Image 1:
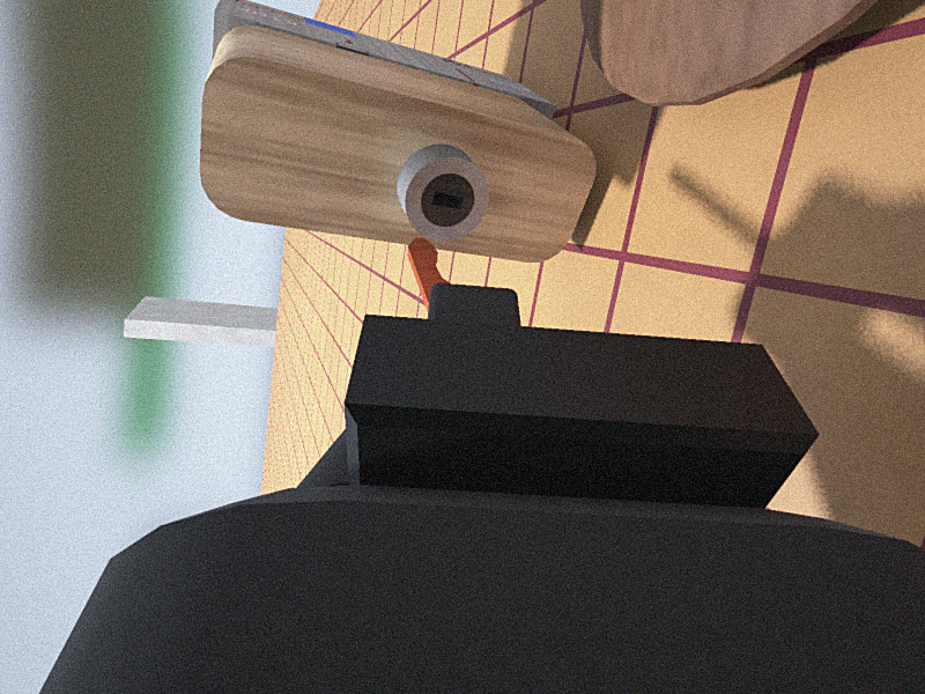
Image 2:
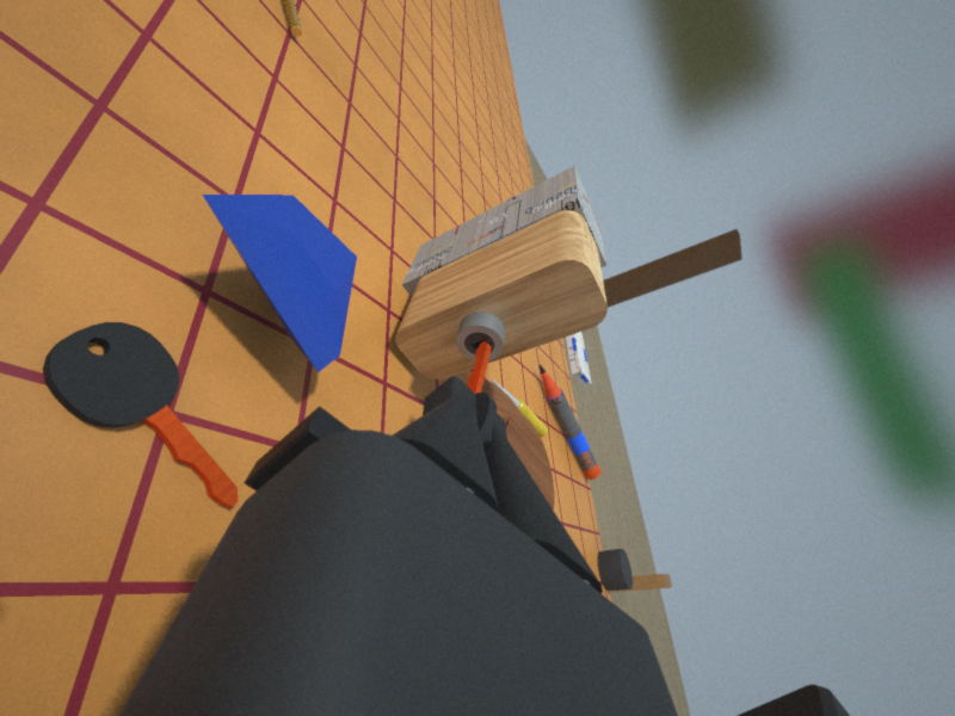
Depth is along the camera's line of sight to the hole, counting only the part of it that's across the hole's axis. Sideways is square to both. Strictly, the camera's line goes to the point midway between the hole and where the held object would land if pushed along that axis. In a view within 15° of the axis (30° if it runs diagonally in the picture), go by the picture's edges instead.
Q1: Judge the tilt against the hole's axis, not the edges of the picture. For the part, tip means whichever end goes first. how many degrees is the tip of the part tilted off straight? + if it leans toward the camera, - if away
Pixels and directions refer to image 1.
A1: +3°
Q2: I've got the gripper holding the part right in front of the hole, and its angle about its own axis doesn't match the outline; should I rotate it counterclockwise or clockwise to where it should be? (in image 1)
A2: Rotate it 12° clockwise.
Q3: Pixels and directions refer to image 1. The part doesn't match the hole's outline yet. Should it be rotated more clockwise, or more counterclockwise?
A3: It should be rotated more clockwise.
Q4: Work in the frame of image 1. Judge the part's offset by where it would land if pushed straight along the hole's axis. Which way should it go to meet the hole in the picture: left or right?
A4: Right
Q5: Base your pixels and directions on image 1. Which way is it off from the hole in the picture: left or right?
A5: Left
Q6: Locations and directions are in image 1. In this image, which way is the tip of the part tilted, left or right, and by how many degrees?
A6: Right, 3 degrees
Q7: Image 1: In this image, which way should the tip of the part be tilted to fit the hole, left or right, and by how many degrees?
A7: Left, 3 degrees
